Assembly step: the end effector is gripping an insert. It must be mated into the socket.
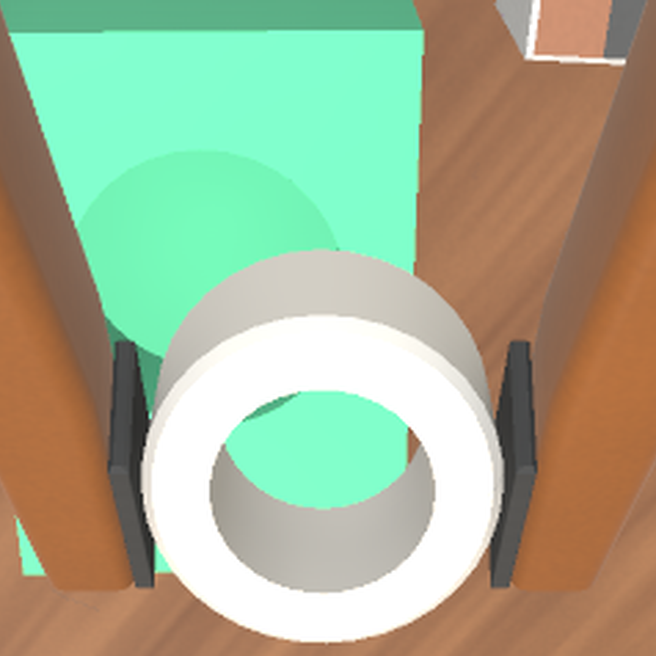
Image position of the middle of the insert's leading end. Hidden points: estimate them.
(322, 415)
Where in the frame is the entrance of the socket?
(206, 295)
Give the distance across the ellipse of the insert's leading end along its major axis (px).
332
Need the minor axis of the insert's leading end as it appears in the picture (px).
308
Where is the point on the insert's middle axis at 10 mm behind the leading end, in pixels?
(322, 467)
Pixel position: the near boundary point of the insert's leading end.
(322, 249)
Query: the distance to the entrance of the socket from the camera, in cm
17.6 cm
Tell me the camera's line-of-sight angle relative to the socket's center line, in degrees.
21
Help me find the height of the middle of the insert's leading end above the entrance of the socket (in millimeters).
36.8
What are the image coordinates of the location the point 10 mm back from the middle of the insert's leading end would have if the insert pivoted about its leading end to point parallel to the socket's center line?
(327, 468)
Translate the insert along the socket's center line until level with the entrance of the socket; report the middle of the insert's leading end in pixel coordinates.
(307, 264)
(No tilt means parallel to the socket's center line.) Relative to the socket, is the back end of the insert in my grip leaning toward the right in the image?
No
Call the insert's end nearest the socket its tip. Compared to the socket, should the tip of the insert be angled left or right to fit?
Left.
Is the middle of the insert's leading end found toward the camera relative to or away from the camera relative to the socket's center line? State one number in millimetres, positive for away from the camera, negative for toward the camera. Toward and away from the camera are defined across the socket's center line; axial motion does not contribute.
-3.2
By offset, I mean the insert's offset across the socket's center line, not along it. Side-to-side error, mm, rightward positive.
11.0 mm
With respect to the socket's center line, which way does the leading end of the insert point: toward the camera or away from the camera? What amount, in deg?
0°
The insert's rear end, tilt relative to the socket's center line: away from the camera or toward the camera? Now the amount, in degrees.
0°
